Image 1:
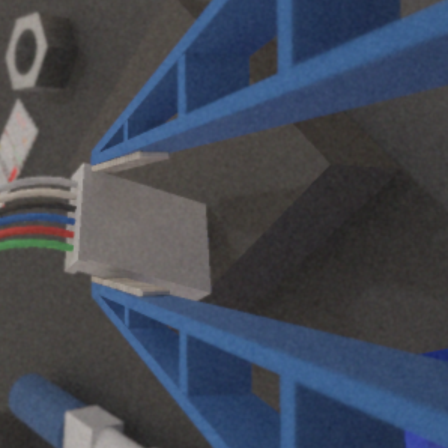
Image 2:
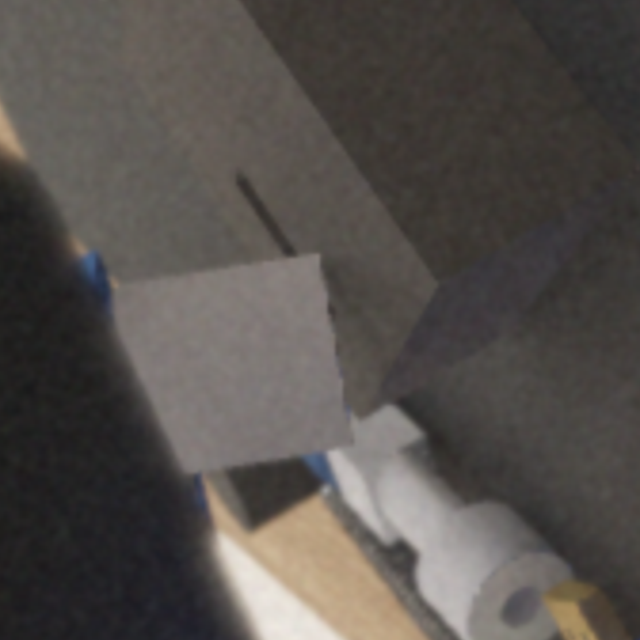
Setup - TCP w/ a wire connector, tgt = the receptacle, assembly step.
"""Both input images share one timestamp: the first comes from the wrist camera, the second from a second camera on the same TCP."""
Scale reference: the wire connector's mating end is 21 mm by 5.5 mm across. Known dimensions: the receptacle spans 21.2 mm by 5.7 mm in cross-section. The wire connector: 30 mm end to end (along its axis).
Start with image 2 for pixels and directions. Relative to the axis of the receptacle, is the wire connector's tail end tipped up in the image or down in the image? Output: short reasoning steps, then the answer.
Leading end at (333,348)
20 mm back along its center line: (153,377)
If it were straight, that would be at (176,440)
The difference has a component of 65.4 px up in the image
At about 9.35 px/mm, that's 65.4 / 9.35 = 7.0 mm
Its tail end leans asin(7.0 / 20) = 20° that way, so its leading end points down in the image
Answer: Up
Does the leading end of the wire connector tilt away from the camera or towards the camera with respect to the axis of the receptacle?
Towards
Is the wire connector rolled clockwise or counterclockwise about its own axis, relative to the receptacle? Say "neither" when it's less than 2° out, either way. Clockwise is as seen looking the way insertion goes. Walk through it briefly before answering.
Across its leading end, its midline runs from (316,253) to (350,444)
Matched to the receptacle, that would run from (313,258) to (354,442)
So it's rolled about 17° clockwise
Answer: Clockwise
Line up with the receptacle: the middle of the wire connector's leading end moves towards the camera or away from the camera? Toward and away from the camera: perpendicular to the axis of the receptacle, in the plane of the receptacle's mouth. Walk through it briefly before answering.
Image 2: leading end at (333,348), receptacle at (284,245)
Image 1: leading end at (201,252), receptacle at (162,225)
Let g be the gap along the axis, d the offset away from image 2's camera, and s the offset downward in image 2
s ≈ 12.8 mm
In image 2 it looks 1.0 mm out along the axis: 0.97 g + 0.24 d - 0.01 s = 1.0
In image 1 it looks 5.8 mm across the axis (down is positive): 0.49 d + 0.87 s = 5.8
Solving: g = 3.9 mm, d = -10.9 mm
Answer: Away
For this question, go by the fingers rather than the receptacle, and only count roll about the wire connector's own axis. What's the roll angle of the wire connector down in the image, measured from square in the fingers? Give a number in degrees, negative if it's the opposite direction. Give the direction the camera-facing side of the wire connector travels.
-27
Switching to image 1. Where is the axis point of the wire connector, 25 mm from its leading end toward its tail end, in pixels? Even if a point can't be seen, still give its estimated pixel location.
(95,221)
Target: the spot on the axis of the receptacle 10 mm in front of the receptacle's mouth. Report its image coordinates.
(129,225)
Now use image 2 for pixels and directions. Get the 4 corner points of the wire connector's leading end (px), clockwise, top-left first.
(313,254), (320,253), (354,446), (346,441)
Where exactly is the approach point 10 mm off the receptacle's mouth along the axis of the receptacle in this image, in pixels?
(212,286)
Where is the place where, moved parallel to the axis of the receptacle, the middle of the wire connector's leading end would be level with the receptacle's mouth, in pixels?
(363,330)
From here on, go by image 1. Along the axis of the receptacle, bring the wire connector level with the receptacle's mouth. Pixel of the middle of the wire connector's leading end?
(214,251)
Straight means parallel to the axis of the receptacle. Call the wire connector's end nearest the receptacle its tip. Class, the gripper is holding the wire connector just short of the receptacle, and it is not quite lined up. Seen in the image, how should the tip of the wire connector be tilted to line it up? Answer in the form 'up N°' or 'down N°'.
up 16°
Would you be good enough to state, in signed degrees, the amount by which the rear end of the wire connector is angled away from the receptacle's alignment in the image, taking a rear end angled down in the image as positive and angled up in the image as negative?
-16°
